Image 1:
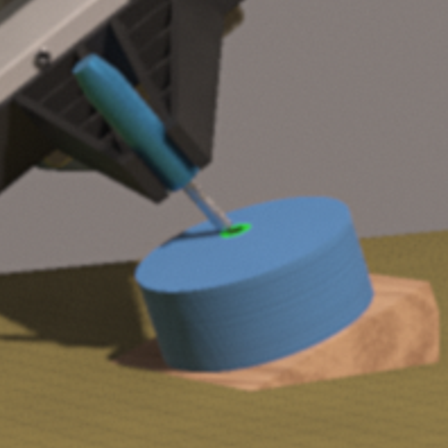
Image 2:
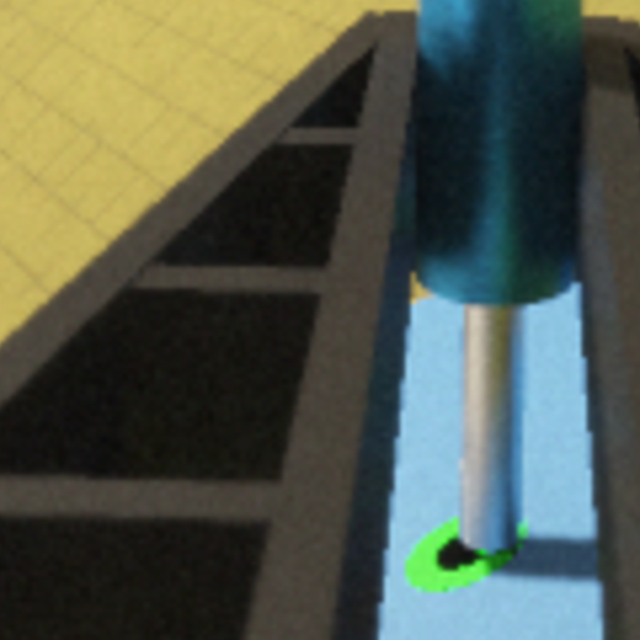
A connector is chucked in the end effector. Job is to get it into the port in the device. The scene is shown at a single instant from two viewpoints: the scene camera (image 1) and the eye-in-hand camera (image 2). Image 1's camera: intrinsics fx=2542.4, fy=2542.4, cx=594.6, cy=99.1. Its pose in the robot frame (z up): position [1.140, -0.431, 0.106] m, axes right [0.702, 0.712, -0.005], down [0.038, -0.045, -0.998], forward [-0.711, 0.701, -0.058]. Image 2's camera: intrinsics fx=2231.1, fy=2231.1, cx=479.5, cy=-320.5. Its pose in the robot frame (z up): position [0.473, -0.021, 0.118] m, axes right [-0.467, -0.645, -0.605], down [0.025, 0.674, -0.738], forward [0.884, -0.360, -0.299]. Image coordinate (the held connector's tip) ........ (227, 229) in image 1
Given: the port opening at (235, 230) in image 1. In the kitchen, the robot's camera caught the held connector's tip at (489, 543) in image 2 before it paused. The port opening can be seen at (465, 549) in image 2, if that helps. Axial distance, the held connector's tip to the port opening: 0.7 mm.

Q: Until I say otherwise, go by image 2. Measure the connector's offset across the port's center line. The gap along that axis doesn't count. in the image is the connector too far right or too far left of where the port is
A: too far right
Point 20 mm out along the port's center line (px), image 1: (212, 160)
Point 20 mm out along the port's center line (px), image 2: (356, 276)
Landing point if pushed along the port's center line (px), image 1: (227, 231)
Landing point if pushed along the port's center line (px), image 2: (493, 552)
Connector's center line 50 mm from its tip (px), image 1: (105, 88)
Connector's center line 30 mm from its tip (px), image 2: (499, 89)
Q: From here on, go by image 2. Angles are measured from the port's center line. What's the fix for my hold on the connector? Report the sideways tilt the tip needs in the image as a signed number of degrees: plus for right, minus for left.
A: 21°
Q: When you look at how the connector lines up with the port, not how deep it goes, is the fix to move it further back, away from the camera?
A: Yes
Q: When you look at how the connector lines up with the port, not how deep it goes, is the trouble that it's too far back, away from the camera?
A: No
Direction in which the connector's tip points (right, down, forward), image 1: [0.56, 0.73, 0.38]
